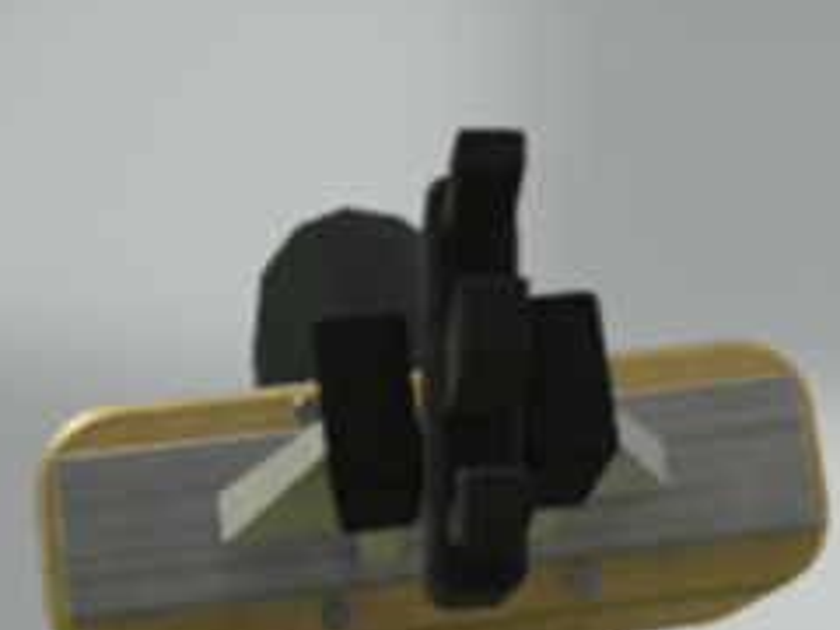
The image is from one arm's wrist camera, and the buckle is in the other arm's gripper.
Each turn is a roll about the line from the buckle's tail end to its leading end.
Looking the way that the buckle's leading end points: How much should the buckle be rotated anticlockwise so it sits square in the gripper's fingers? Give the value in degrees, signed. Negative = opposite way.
-6
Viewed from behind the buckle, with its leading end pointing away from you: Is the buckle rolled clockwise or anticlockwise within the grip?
anticlockwise
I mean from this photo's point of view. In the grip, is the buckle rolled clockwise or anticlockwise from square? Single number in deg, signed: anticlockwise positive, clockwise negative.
-6
